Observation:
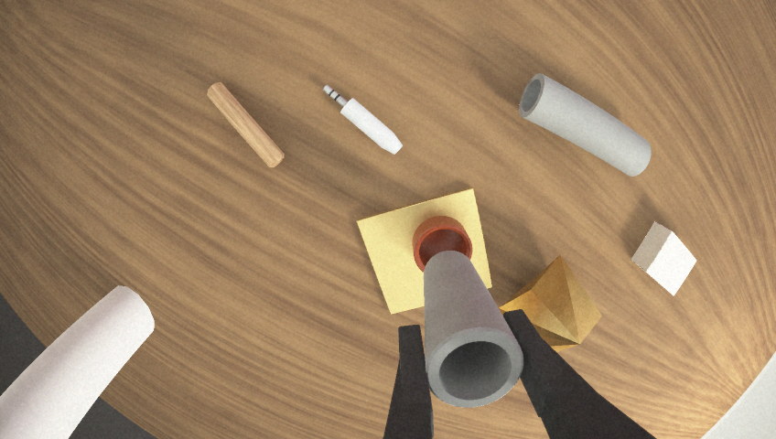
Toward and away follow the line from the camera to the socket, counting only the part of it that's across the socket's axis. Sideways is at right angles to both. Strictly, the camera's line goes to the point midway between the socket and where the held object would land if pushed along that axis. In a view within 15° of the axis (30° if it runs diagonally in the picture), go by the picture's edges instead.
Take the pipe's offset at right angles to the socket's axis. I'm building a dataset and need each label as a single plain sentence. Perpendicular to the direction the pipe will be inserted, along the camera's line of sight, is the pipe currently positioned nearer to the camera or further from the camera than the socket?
It is positioned further from the camera.

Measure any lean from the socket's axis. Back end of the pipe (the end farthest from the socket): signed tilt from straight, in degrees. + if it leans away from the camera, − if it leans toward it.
-13°

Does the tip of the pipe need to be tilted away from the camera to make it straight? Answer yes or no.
no

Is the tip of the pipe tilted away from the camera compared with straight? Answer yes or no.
yes
